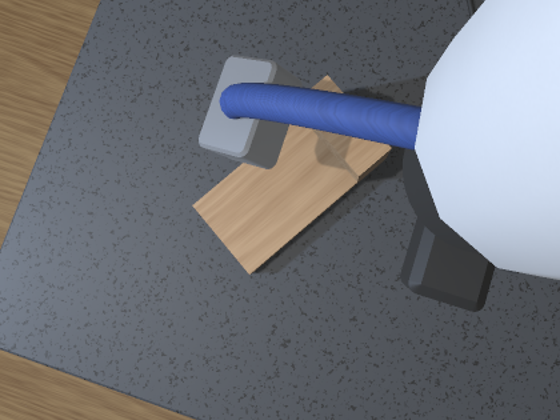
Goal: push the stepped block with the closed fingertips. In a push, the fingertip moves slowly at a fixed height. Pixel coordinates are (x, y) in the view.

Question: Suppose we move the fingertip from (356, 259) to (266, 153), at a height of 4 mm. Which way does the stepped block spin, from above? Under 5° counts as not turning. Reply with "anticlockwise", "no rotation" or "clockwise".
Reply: clockwise
